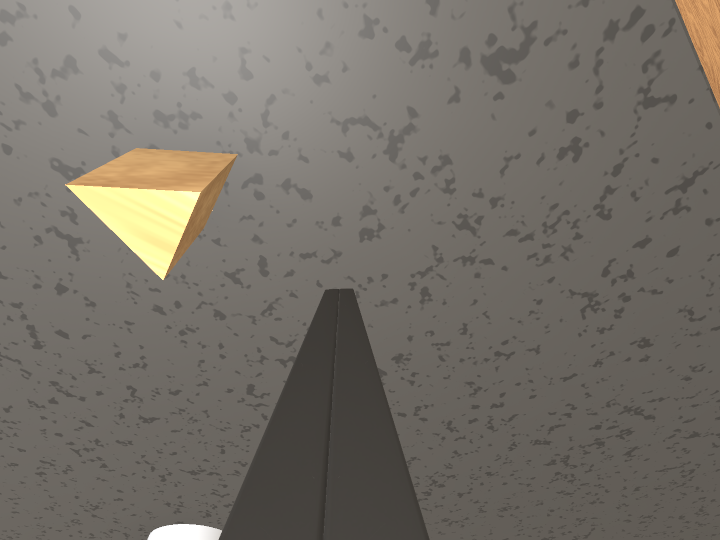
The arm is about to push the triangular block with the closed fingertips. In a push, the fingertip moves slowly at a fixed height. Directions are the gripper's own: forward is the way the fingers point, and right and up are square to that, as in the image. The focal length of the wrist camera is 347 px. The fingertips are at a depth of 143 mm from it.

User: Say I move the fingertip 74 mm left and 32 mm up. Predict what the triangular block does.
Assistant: It slides, and turns clockwise by about 55° (seen from above).

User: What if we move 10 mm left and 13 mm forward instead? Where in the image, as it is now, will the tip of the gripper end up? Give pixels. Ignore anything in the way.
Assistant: (317, 281)
